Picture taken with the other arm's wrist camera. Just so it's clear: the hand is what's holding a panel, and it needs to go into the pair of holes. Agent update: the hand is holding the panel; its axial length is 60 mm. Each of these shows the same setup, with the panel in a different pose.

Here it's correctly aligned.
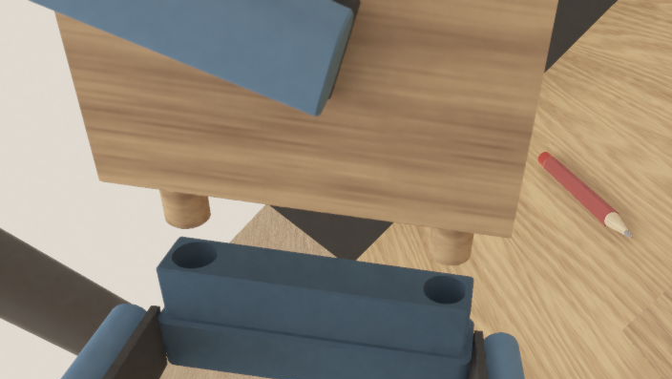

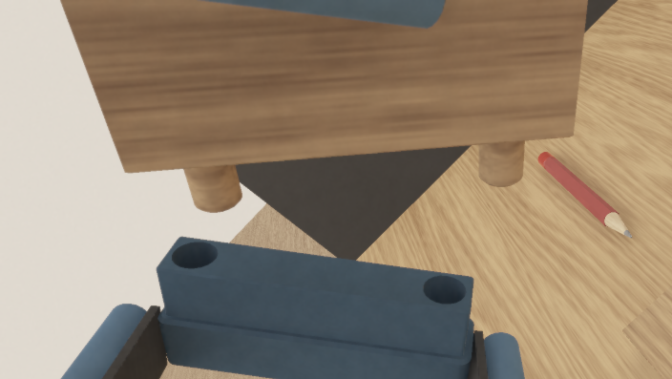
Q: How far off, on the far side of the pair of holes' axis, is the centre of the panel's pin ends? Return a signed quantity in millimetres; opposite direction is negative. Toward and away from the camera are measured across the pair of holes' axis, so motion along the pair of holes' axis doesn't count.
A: -2
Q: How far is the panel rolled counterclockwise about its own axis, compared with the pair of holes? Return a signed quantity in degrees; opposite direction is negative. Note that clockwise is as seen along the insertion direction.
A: 13
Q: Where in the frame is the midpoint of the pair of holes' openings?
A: x=319, y=272
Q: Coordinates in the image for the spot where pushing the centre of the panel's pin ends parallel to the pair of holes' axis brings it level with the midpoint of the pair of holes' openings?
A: x=361, y=278

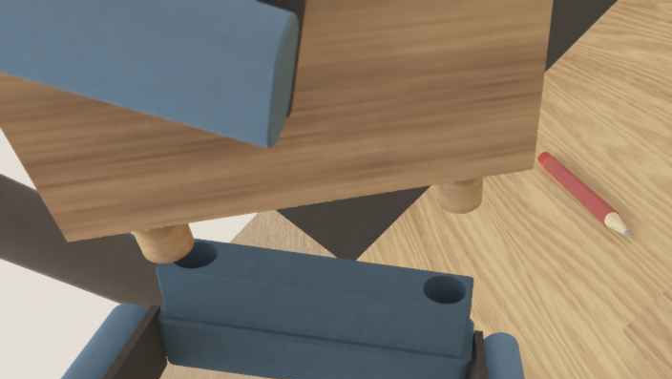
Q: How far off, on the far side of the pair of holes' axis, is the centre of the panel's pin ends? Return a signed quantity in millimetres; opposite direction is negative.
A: -7
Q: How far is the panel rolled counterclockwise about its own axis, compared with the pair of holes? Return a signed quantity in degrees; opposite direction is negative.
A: 20
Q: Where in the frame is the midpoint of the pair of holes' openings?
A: x=319, y=272
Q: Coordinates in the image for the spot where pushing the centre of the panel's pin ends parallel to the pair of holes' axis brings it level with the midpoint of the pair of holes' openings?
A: x=322, y=296

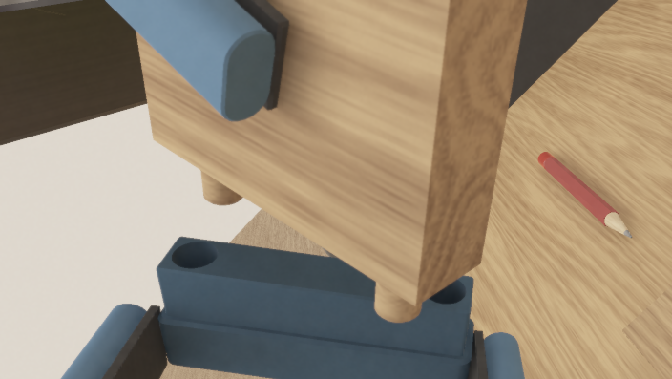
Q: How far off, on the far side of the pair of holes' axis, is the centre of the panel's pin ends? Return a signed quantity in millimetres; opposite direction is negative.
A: 1
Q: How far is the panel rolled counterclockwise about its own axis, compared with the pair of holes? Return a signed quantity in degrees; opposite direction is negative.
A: -34
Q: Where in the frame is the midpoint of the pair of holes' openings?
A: x=319, y=272
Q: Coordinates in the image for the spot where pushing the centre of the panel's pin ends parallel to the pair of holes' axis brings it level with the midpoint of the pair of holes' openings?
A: x=304, y=270

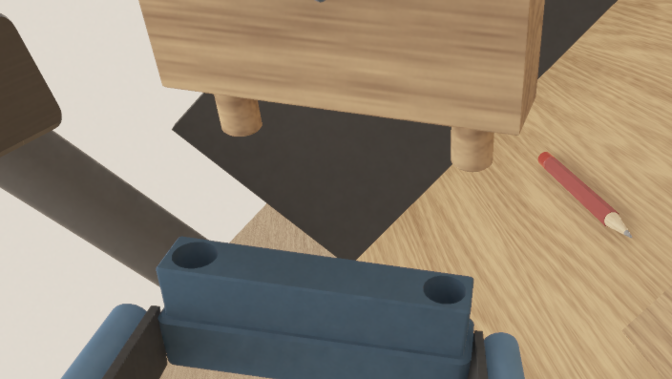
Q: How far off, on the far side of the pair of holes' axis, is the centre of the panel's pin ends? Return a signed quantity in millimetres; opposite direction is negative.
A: 16
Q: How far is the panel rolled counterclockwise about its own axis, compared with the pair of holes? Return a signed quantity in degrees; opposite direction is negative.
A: -11
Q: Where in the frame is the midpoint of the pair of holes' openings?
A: x=319, y=272
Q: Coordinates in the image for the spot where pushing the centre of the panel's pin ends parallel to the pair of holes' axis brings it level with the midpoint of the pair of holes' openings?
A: x=351, y=221

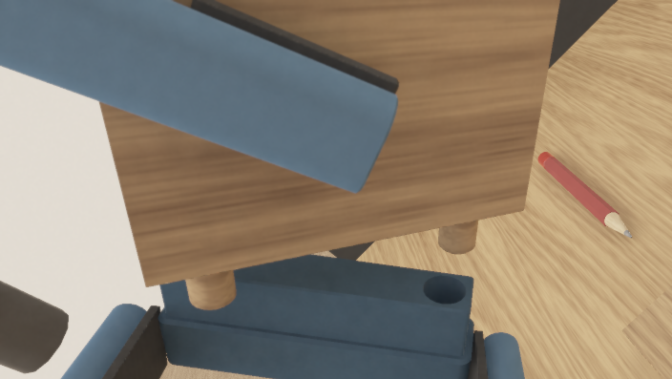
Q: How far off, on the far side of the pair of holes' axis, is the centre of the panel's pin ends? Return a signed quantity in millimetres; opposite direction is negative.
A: 0
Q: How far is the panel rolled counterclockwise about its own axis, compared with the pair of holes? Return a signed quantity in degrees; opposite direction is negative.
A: 31
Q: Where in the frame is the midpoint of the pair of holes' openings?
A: x=319, y=272
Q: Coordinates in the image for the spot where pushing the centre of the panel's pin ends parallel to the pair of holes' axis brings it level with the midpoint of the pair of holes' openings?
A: x=344, y=271

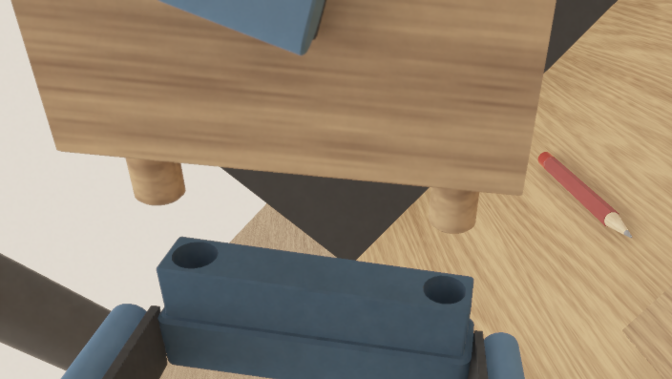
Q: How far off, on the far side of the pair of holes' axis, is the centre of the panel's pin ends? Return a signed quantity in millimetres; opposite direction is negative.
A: -6
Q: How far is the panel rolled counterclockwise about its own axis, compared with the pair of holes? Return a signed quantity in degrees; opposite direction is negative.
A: 3
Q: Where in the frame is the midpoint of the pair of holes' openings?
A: x=319, y=272
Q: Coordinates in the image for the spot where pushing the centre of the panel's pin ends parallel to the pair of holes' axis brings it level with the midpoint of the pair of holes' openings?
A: x=310, y=293
